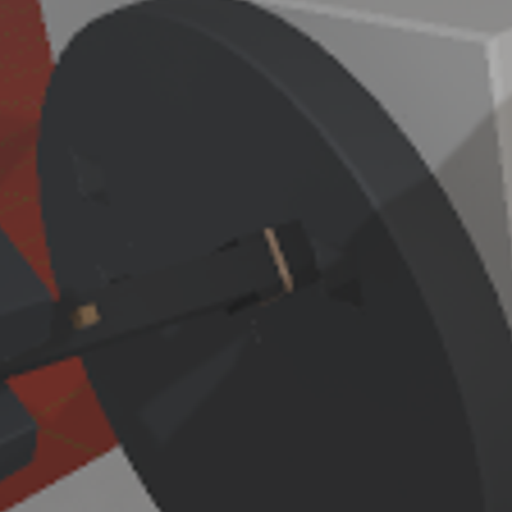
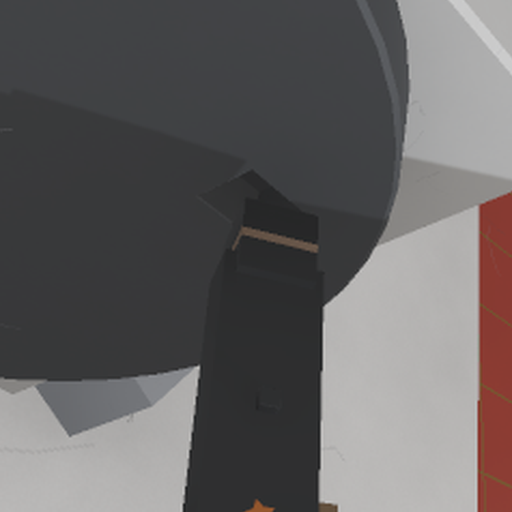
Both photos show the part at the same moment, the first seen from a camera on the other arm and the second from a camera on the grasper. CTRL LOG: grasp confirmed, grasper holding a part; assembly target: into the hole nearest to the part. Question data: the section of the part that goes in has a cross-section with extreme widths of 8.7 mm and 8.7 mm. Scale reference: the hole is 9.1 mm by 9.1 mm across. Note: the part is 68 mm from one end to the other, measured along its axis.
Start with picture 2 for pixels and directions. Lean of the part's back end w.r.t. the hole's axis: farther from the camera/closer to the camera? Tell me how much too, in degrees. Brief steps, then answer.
If it were straight, the part would be seen about 52° from end-on
It's seen about 46° from end-on
Its back end leans 52 - 46 = 6° closer to the camera, so its tip points farther from the camera
So: Closer, 6 degrees
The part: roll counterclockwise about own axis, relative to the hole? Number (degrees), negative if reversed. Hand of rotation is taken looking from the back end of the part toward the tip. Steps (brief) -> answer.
Across its tip, its midline runs from x=236, y=220 to x=304, y=237
Matched to the hole, that would run from x=246, y=210 to x=294, y=247
So it's rolled about 30° counterclockwise
So: 30
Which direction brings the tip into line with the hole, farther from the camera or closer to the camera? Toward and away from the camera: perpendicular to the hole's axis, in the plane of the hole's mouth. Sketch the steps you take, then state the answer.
Picture 2: tip at x=270, y=229, hole at x=250, y=204
Picture 1: tip at x=295, y=257, hole at x=338, y=273
Let g be the gap along the axis, d the offset away from picture 2's camera, and s the offset to the right in picture 2
s ≈ 3.0 mm
In picture 2 it looks 2.3 mm out along the axis: 0.78 g + 0.63 d - 0.01 s = 2.3
In picture 1 it looks -4.6 mm across the axis (down is positive): 0.99 d - 0.16 s = -4.6
Solving: g = 6.3 mm, d = -4.2 mm
So: Farther
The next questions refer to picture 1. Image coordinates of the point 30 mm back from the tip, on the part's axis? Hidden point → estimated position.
x=109, y=315
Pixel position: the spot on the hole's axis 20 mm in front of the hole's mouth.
x=224, y=330
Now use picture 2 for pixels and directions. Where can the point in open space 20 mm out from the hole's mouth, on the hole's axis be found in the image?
x=219, y=338
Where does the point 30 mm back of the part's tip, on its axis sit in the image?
x=255, y=446
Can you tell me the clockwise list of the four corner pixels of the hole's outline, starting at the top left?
x=197, y=196, x=252, y=170, x=302, y=212, x=249, y=236
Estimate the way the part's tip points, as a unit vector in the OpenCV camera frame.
[-0.11, -0.72, 0.68]
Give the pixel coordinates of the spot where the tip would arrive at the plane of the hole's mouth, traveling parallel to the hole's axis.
x=279, y=189
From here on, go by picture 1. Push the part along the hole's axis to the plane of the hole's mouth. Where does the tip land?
x=331, y=240
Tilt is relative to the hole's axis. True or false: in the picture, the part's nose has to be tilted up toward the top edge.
True
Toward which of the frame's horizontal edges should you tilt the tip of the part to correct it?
Toward the top edge
